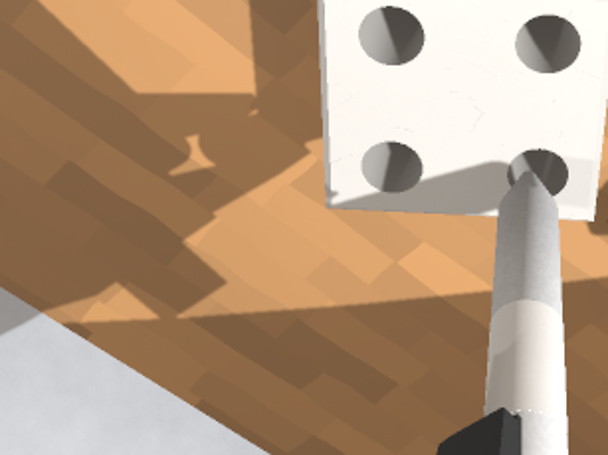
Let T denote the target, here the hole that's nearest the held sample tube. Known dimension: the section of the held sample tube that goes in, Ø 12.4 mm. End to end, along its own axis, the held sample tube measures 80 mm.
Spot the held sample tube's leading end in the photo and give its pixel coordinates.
(528, 176)

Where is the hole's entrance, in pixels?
(537, 174)

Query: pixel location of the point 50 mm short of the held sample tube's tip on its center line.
(525, 381)

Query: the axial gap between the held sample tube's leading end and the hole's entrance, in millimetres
0.2 mm

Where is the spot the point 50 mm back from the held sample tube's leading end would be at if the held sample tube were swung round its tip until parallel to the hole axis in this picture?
(530, 374)

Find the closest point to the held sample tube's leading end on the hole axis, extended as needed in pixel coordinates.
(537, 175)

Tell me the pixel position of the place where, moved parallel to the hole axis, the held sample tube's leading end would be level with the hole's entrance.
(528, 175)

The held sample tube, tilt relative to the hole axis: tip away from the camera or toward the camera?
toward

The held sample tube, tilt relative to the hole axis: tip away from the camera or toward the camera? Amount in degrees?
toward, 2°

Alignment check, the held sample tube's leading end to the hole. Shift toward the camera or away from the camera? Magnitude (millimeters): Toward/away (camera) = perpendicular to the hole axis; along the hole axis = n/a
toward, 0.2 mm
